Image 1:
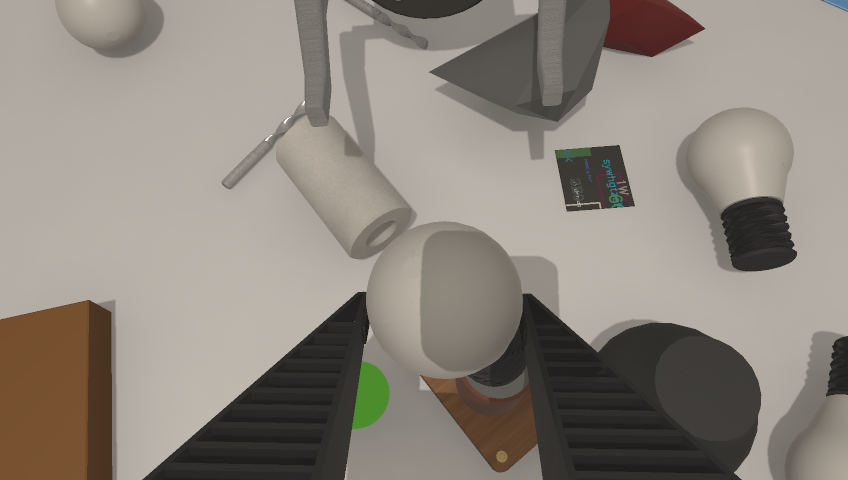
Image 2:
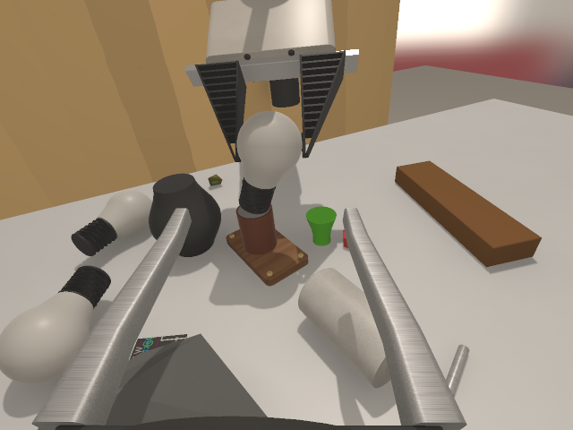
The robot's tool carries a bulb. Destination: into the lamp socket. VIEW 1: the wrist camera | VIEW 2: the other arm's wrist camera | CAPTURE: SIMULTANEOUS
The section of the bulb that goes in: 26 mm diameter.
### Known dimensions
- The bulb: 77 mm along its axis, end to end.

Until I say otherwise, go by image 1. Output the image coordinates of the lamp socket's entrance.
[497, 361]
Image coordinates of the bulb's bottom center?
[496, 353]
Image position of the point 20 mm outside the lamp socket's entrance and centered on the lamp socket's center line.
[502, 349]
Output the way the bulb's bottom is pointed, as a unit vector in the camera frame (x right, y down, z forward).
[0.38, 0.45, 0.81]
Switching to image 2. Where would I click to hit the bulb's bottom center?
[254, 204]
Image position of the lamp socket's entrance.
[254, 208]
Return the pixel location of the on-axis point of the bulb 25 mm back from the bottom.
[260, 179]
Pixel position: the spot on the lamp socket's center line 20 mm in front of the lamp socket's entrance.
[250, 187]
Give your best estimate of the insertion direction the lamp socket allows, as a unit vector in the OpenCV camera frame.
[0.09, 0.82, 0.57]
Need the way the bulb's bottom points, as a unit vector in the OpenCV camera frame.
[-0.27, 0.74, 0.62]
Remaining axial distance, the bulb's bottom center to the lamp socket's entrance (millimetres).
5.3 mm
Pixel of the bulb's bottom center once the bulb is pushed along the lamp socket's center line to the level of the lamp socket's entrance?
[255, 209]
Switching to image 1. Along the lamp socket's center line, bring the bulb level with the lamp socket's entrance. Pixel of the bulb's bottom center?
[494, 356]
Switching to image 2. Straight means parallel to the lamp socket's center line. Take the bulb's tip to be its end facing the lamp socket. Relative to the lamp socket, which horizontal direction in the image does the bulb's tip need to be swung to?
Right
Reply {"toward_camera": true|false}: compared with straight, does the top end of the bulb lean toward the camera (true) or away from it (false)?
{"toward_camera": true}
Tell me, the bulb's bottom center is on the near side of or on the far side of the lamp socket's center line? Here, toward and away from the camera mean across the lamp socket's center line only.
near side
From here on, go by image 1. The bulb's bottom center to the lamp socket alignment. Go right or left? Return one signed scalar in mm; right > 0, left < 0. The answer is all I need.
1.0
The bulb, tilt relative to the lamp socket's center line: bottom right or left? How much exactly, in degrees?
right, 21°
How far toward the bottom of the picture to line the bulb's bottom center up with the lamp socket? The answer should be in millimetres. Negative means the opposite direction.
1.9
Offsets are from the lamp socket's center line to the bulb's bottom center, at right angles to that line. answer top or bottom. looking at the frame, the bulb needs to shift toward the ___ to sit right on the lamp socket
bottom
